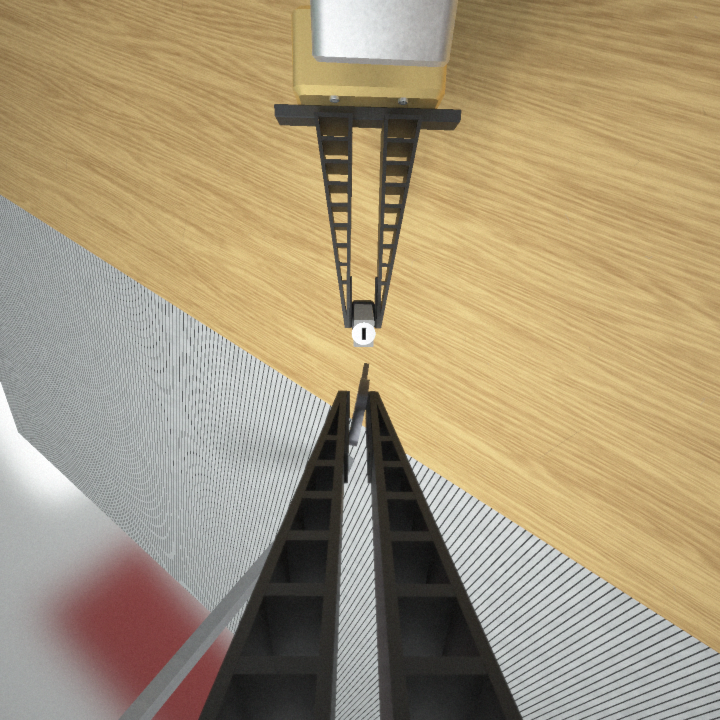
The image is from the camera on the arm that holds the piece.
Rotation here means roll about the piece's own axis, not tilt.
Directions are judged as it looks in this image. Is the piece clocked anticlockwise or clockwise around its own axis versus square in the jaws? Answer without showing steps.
clockwise
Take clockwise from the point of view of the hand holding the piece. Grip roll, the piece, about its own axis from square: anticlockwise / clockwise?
clockwise
